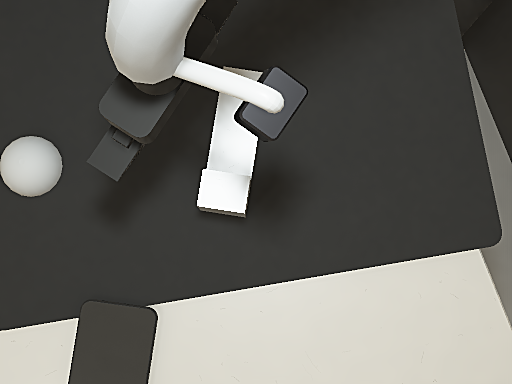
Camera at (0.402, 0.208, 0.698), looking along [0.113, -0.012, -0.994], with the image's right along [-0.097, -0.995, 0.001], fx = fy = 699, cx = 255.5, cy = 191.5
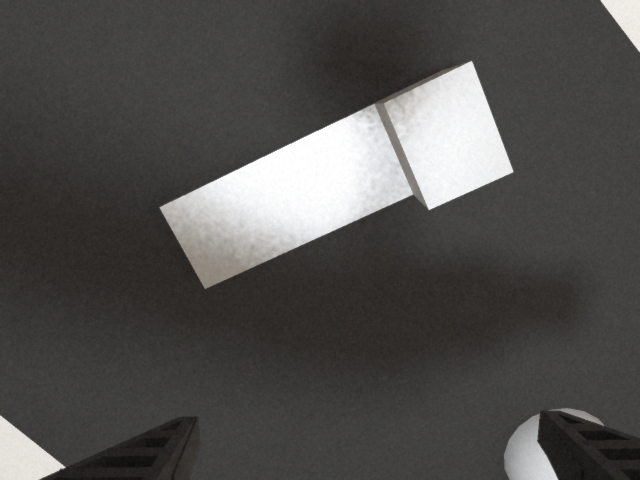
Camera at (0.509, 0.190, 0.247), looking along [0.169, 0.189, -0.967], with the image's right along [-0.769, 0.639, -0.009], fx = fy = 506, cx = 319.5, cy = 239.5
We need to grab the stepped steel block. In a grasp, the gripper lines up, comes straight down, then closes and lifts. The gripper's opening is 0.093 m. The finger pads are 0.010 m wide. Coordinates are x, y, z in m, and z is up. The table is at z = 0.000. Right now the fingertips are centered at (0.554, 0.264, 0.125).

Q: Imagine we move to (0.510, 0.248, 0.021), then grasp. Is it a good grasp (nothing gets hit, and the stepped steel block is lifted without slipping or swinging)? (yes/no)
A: no

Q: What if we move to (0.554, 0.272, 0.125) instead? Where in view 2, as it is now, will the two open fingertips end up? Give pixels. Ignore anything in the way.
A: (220, 451) and (555, 446)

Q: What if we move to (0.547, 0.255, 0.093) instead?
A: (220, 341) and (502, 336)
